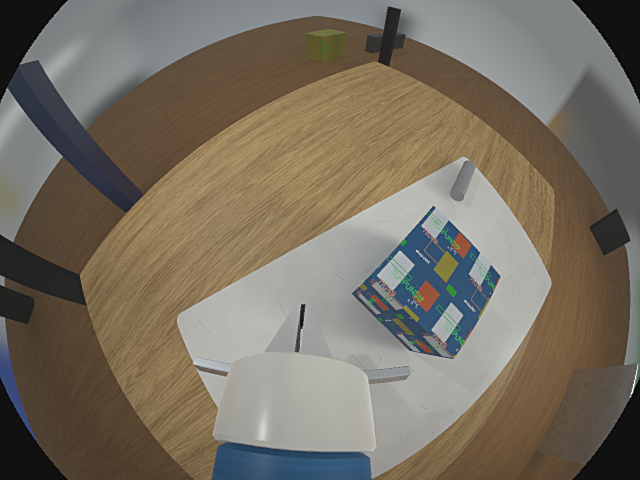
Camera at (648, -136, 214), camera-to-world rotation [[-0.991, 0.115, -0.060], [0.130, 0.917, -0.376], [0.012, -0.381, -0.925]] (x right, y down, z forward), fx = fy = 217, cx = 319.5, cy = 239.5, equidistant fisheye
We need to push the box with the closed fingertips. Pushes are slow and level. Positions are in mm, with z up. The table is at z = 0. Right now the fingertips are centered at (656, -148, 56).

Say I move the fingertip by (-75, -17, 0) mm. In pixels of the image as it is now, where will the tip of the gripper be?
(397, 272)

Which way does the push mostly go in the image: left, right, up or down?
right

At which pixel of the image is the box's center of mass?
(423, 287)

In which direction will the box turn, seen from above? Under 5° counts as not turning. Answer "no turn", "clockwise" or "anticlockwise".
clockwise

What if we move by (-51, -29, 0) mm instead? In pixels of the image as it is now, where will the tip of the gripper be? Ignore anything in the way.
(364, 262)

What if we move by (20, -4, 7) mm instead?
(273, 305)

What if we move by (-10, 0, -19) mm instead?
(317, 309)

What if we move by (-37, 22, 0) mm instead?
(359, 331)

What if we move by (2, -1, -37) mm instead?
(303, 310)

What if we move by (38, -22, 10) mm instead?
(246, 281)

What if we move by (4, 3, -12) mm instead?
(299, 314)
